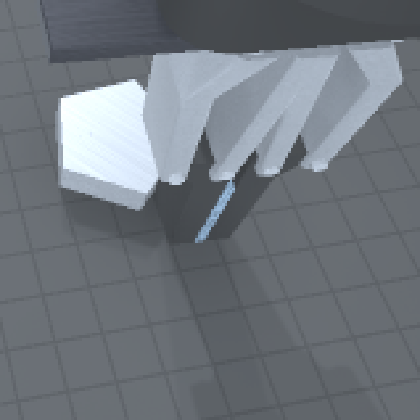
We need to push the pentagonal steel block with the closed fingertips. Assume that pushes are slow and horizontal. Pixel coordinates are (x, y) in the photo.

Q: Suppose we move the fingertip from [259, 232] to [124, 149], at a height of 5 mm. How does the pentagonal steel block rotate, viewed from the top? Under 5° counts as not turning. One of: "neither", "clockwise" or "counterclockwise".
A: neither
